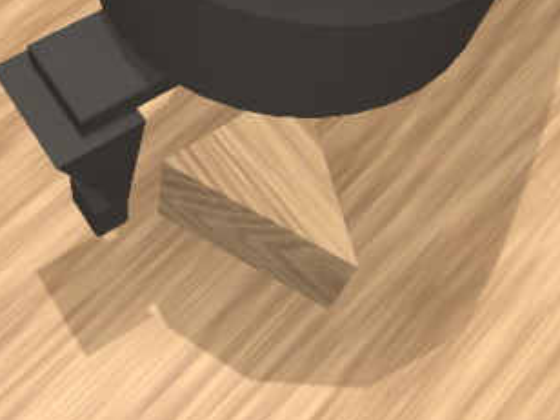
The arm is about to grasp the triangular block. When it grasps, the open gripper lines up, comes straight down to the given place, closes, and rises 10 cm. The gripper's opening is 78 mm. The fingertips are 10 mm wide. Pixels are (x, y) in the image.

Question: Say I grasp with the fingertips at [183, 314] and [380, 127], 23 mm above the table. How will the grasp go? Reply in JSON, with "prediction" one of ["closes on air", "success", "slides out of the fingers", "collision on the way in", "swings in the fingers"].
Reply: {"prediction": "success"}
